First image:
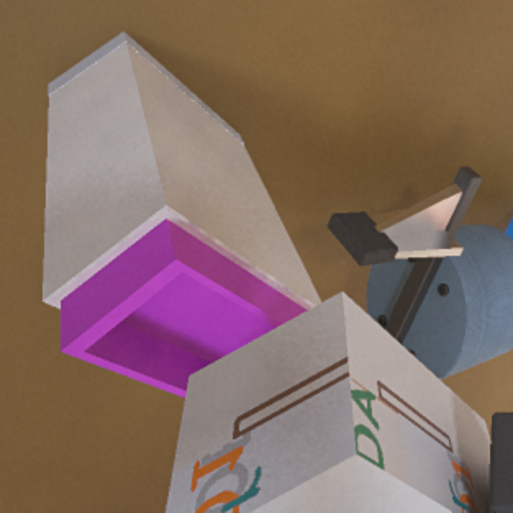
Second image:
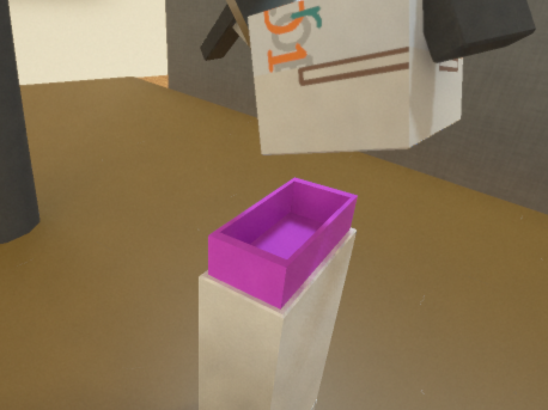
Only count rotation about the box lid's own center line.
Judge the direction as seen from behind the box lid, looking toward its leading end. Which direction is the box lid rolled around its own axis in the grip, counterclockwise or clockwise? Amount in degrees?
26° counterclockwise
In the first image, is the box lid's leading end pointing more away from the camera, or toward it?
away
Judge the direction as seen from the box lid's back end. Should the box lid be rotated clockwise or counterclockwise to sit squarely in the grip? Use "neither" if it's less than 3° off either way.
clockwise
